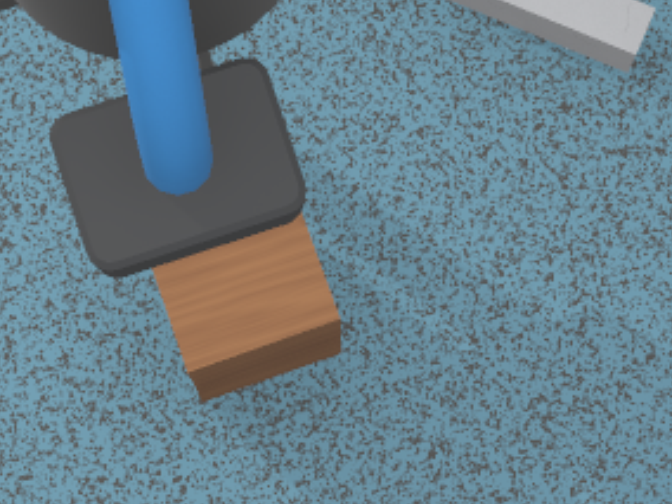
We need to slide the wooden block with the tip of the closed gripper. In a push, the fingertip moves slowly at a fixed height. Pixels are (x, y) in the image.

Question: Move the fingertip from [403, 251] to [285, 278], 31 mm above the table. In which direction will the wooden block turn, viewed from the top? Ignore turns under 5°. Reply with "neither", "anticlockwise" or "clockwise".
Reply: neither
